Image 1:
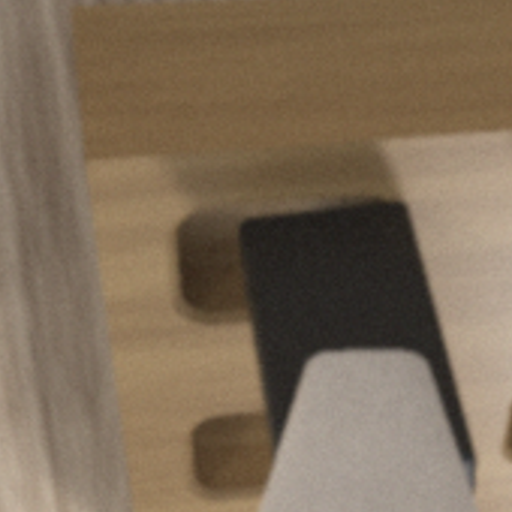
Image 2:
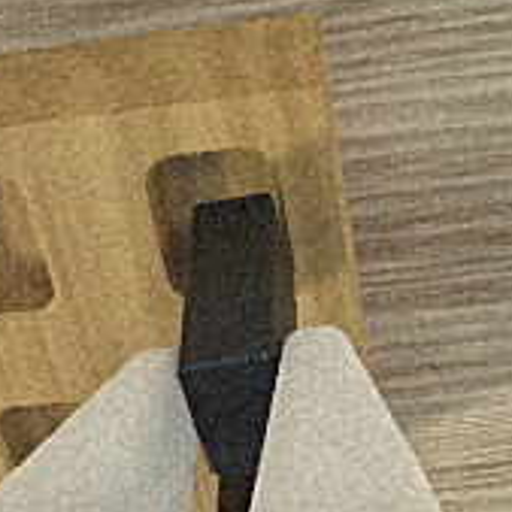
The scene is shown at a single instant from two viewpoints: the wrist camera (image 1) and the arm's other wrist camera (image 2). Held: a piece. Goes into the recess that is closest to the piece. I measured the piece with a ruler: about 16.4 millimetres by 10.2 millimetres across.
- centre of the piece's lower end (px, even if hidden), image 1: (324, 244)
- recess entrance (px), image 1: (286, 262)
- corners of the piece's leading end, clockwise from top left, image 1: (241, 218), (402, 200), (401, 267), (249, 286)
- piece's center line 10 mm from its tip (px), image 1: (340, 318)
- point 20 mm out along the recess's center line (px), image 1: (318, 422)
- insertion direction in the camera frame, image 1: [-0.21, -0.79, 0.57]
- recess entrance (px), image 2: (221, 227)
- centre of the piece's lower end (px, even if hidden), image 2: (245, 250)
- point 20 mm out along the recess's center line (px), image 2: (211, 327)
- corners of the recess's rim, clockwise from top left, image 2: (146, 162), (266, 148), (291, 287), (179, 299)
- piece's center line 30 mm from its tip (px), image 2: (240, 409)
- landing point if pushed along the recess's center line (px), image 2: (245, 249)
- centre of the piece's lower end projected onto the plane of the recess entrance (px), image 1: (324, 241)
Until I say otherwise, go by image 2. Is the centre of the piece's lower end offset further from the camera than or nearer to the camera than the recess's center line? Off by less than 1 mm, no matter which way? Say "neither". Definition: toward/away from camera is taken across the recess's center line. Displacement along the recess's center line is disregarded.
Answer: further
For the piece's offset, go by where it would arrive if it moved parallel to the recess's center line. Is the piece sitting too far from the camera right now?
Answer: Yes
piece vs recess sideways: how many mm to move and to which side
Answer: 3.2 mm, left
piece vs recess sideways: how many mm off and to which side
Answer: 3.2 mm, right
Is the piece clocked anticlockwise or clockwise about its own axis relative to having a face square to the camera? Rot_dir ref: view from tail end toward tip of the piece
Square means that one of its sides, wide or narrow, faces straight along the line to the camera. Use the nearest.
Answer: anticlockwise
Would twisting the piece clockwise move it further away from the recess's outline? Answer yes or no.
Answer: No
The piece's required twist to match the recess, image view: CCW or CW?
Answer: CW
